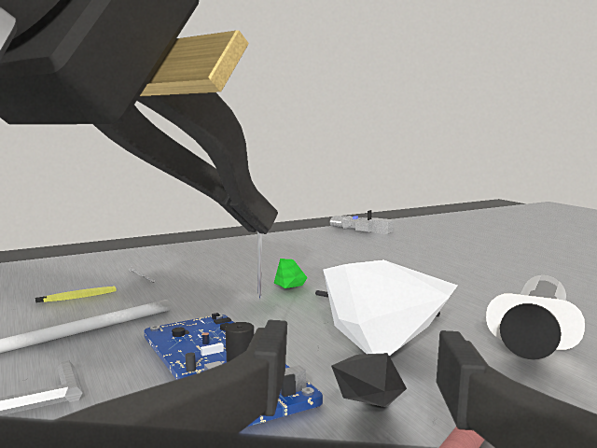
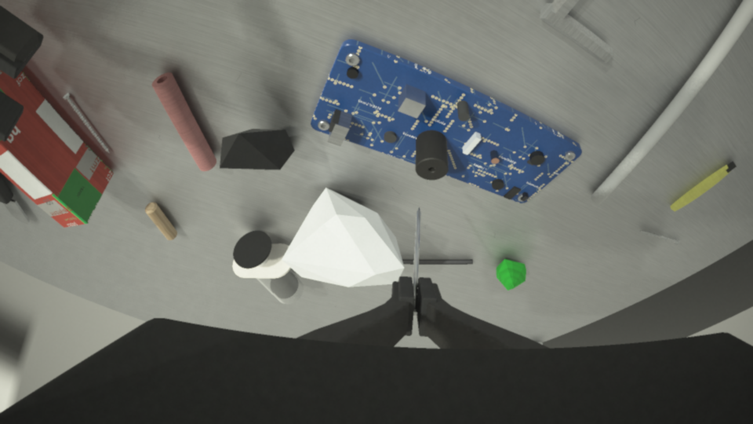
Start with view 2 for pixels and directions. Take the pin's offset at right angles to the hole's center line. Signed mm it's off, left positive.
5 mm
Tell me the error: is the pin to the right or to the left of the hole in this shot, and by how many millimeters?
To the left, 5 millimeters
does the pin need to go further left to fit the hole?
no
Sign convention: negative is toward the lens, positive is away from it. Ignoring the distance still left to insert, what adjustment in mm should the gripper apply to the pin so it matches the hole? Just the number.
-9
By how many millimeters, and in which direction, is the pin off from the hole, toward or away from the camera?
9 mm away from the camera
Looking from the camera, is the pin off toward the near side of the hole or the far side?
Far side
